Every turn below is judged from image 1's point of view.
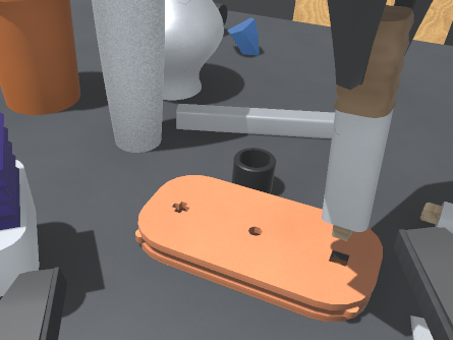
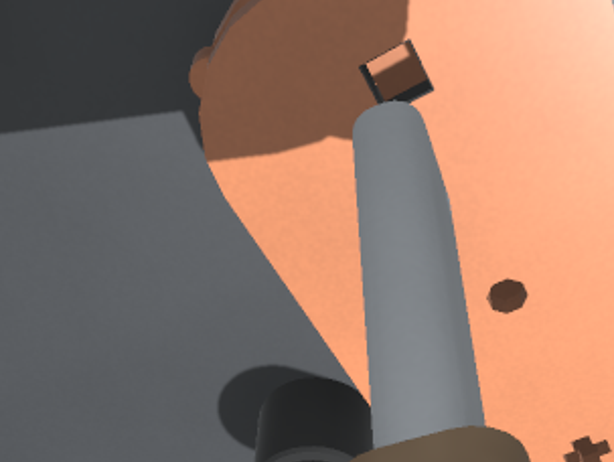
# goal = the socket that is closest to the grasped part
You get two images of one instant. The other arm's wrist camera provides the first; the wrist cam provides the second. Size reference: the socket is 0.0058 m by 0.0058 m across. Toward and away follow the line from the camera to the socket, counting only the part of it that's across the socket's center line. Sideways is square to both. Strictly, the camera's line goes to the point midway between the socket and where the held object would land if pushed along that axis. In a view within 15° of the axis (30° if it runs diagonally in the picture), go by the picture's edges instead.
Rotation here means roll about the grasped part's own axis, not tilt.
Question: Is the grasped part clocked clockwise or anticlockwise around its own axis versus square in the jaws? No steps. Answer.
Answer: Anticlockwise

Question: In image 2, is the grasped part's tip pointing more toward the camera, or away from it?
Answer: Away

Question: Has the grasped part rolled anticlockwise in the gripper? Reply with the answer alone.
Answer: Yes
